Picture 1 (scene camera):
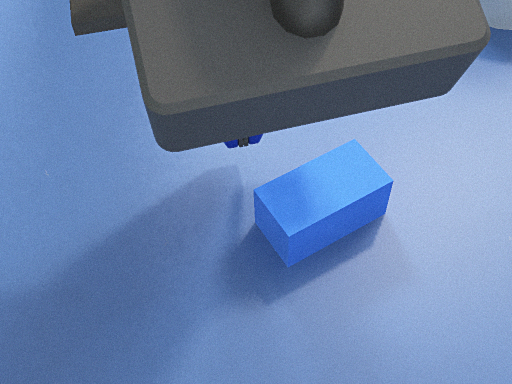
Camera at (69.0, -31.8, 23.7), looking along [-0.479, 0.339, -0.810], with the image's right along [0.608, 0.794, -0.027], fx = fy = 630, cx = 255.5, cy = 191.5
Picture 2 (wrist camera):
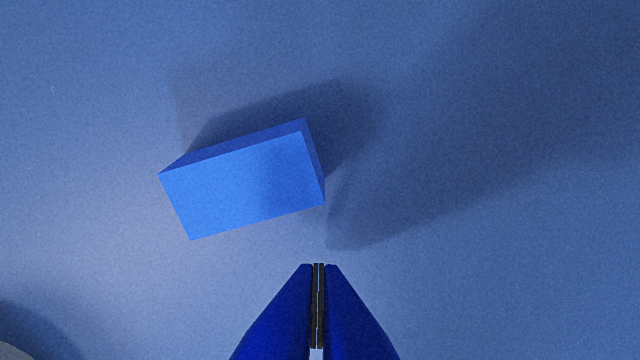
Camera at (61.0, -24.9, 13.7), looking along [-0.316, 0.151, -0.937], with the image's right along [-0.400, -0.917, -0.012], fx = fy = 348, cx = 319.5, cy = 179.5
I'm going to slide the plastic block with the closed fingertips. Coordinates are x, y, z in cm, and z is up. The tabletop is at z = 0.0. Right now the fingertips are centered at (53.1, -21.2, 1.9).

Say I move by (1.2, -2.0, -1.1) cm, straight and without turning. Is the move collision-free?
Yes
